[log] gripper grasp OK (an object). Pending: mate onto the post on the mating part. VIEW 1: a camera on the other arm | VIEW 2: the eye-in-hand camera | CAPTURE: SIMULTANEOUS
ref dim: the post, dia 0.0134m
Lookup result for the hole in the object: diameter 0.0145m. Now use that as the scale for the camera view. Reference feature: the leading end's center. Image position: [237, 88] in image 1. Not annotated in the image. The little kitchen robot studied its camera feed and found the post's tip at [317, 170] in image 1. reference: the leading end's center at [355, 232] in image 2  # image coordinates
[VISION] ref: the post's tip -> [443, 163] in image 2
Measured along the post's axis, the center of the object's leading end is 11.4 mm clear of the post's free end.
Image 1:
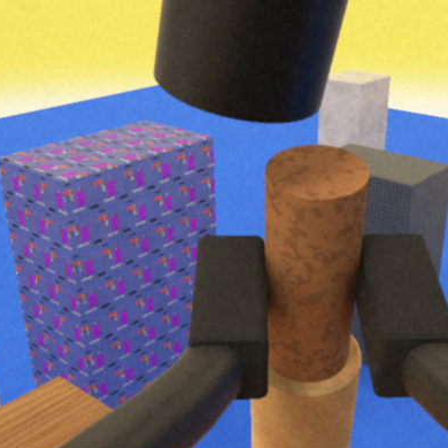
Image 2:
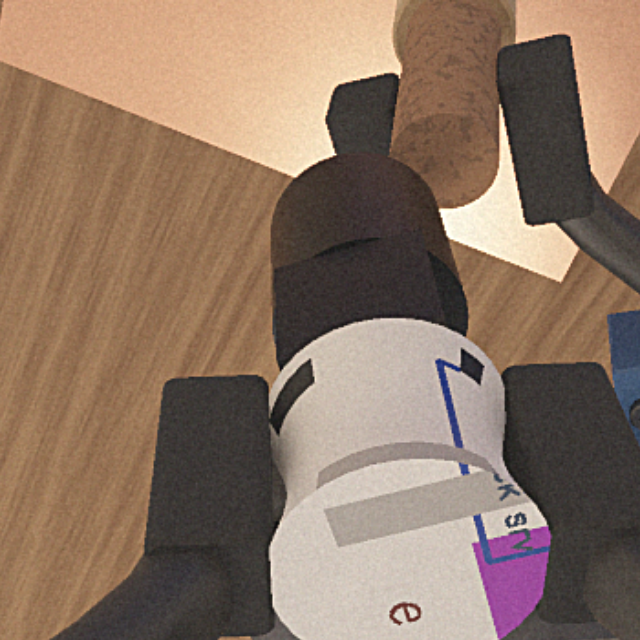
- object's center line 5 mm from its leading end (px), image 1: [245, 47]
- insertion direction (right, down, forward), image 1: [0.00, 0.77, 0.63]
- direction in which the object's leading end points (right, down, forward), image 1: [-0.20, 0.82, 0.54]
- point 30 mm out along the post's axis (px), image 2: [431, 319]
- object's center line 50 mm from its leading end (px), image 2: [399, 511]
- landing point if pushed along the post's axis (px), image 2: [364, 178]
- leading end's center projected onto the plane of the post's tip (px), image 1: [239, 171]
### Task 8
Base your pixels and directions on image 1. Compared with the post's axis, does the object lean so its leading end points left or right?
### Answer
left
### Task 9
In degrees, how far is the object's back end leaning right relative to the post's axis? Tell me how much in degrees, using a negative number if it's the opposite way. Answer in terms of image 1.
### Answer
11
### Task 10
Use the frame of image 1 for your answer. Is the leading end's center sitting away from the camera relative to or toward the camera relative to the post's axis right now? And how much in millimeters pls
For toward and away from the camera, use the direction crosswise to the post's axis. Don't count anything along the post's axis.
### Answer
toward, 0.5 mm
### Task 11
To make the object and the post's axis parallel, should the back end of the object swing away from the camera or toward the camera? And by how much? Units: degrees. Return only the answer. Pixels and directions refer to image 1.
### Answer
toward, 6°
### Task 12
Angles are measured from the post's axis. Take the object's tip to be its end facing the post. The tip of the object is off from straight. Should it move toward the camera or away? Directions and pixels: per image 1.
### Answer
away
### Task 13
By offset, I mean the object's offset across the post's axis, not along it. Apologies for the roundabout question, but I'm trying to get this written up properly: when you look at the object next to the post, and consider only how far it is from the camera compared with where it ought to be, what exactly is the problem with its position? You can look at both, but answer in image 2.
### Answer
It's too far from the camera
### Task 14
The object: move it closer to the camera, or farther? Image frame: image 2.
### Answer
Closer
